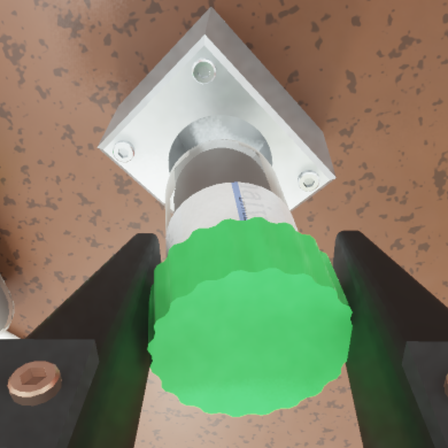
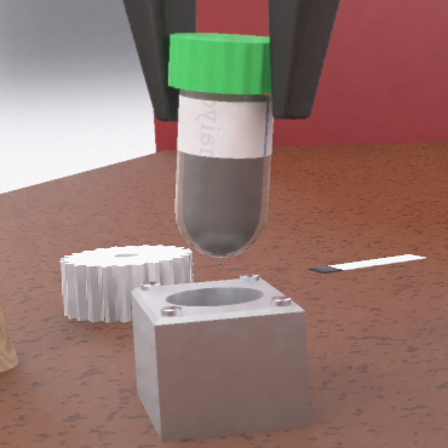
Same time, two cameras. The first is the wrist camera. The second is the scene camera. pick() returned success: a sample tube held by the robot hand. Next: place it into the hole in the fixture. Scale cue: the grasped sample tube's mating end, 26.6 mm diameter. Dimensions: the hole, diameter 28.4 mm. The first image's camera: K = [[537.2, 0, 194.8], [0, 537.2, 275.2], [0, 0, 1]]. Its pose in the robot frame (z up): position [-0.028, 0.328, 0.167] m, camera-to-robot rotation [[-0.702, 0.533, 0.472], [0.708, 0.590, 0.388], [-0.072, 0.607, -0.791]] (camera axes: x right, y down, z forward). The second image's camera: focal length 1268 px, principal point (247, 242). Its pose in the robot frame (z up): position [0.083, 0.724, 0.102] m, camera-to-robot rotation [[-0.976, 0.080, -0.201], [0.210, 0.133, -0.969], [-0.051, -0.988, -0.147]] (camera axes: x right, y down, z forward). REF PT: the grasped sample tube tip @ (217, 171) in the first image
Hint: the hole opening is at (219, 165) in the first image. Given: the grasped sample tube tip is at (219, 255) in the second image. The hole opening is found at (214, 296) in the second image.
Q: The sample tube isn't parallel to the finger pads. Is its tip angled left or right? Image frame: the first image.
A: Left
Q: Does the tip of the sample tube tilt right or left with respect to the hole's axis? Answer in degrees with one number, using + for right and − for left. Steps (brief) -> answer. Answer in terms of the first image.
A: Tip at (217, 171)
50 mm back along its center line: (242, 301)
If it were straight, that would be at (206, 300)
The difference has a component of 36.6 px right
At about 5.65 px/mm, that's 36.6 / 5.65 = 6.5 mm
Its back end leans asin(6.5 / 50) = 7° that way, so its tip points left
=> -7
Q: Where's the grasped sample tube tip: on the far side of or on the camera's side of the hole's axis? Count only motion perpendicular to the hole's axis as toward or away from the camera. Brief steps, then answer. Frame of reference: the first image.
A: The first image: tip at (217, 171), hole at (219, 165)
The second image: tip at (219, 255), hole at (214, 296)
Let g be the gap along the axis, d the offset away from the first image's camera, and s the offset to the right in the first image
s ≈ -0.6 mm
In the first image it looks 1.6 mm out along the axis: 0.44 g + 0.9 d = 1.6
In the second image it looks 11.8 mm out along the axis: 0.98 g - 0.15 d - 0.12 s = 11.8
Solving: g = 11.4 mm, d = -3.8 mm
=> Camera's side
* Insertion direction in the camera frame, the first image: [0.07, -0.61, 0.79]
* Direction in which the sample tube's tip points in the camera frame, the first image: [-0.06, -0.61, 0.79]
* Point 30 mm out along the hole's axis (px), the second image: (209, 192)
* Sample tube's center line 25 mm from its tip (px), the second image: (223, 169)
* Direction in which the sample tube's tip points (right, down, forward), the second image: [-0.05, 0.97, 0.22]
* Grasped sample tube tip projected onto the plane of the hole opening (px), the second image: (221, 294)
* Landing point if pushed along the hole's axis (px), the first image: (218, 152)
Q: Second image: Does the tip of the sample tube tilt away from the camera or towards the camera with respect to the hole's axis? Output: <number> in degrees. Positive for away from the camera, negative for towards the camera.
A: 5
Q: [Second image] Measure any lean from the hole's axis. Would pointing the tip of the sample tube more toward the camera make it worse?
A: No
